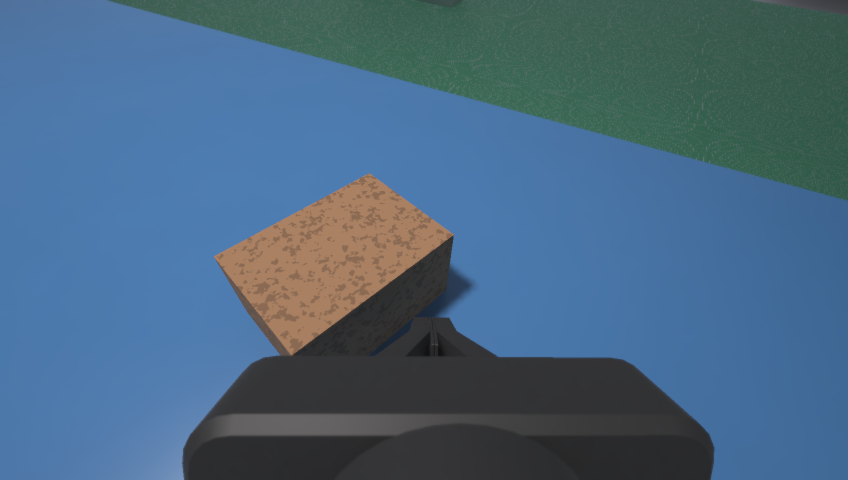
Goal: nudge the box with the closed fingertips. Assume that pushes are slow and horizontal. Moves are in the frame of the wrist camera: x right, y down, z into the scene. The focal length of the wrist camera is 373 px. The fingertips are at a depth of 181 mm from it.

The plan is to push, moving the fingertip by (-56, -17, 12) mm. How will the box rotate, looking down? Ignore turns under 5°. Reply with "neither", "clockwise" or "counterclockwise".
clockwise
